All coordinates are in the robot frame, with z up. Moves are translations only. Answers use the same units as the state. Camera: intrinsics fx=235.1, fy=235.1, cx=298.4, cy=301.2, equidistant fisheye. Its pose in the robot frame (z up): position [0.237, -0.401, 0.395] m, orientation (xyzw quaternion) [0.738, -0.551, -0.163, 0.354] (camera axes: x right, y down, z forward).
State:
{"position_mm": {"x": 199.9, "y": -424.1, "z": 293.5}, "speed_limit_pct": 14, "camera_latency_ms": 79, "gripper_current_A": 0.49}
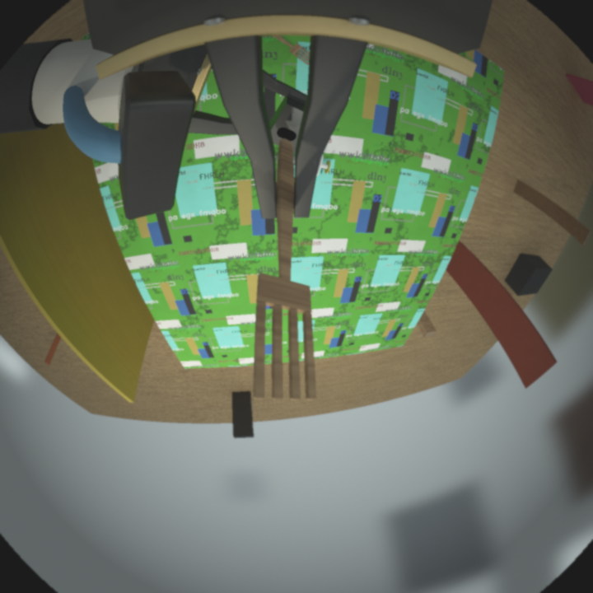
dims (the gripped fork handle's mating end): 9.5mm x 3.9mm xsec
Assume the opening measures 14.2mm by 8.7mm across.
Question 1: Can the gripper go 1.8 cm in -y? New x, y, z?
{"x": 199.9, "y": -442.1, "z": 293.5}
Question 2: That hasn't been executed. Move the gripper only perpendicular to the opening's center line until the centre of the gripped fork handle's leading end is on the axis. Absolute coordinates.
{"x": 200.4, "y": -424.1, "z": 293.7}
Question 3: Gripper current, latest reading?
0.49 A
